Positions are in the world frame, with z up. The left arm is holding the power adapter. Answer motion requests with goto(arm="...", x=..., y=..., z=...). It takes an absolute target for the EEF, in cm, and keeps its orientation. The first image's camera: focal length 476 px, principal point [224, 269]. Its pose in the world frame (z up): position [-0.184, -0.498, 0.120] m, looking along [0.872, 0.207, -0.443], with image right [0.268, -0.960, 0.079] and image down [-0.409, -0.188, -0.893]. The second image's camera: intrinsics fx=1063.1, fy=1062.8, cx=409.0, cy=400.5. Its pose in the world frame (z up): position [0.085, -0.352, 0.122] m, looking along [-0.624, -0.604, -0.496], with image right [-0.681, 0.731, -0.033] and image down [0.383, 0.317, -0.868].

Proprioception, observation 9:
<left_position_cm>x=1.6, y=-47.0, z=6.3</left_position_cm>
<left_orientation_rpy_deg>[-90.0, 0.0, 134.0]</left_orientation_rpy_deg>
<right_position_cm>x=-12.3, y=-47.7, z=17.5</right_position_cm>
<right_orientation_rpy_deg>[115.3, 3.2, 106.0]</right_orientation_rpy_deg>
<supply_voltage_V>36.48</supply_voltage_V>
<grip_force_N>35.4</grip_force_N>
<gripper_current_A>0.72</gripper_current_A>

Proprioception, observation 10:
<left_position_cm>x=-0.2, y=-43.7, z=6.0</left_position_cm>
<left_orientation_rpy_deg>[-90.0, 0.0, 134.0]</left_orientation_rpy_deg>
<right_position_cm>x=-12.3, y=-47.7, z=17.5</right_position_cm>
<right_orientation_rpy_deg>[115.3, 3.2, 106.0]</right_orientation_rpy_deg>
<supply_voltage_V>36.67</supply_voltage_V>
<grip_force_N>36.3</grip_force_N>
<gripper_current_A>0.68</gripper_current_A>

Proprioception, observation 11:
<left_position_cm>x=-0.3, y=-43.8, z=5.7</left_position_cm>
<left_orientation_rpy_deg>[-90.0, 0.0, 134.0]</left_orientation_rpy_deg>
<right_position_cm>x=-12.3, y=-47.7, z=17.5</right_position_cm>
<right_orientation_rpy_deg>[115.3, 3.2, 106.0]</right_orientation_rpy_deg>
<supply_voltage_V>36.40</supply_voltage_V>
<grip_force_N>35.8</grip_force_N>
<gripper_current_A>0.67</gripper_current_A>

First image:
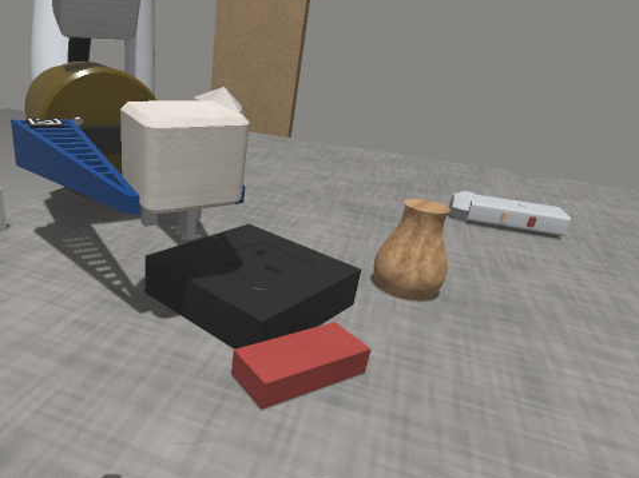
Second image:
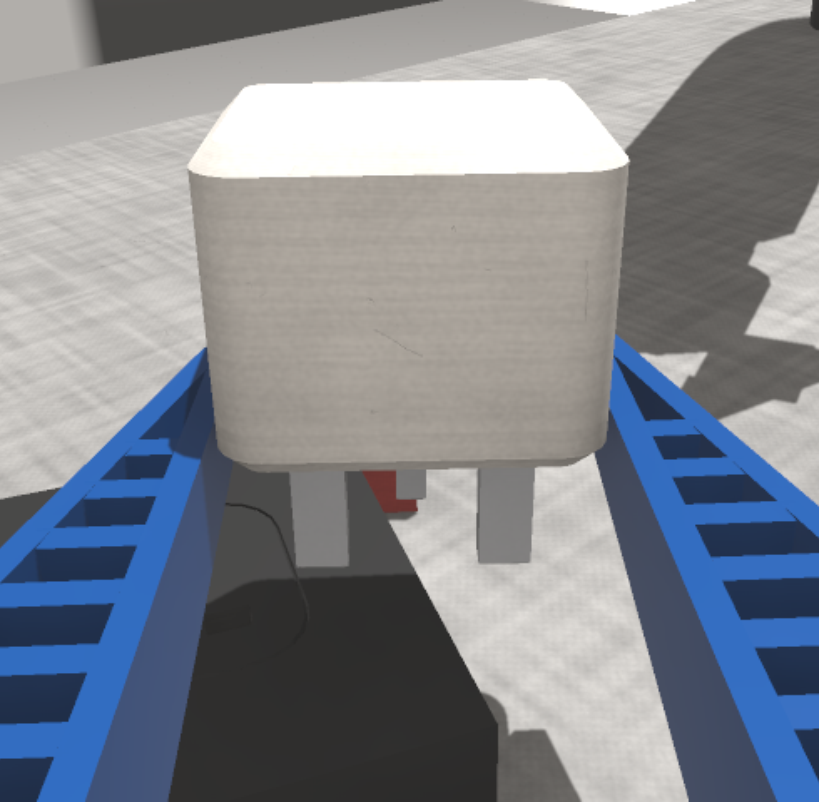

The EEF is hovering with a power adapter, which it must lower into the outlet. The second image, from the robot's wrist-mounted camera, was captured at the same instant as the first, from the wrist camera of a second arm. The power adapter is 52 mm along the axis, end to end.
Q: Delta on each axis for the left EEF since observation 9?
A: x=-1.9, y=3.2, z=-0.6
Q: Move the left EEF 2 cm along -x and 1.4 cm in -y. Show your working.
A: Now at x=-0.3, y=-43.8, z=5.7
Move by x=-2.0, y=-1.4, z=0.0
x: -0.3 - 2.0 = -2.3
y: -43.8 - 1.4 = -45.2
z: 5.7 + 0.0 = 5.7
Answer: goto(arm="left", x=-2.3, y=-45.2, z=5.7)
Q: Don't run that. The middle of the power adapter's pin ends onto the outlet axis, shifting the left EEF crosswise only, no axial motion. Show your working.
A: Now at x=-0.3, y=-43.8, z=5.7
Move by x=2.1, y=-3.5, z=0.0
x: -0.3 + 2.1 = 1.8
y: -43.8 - 3.5 = -47.3
z: 5.7 + 0.0 = 5.7
Answer: goto(arm="left", x=1.8, y=-47.3, z=5.7)
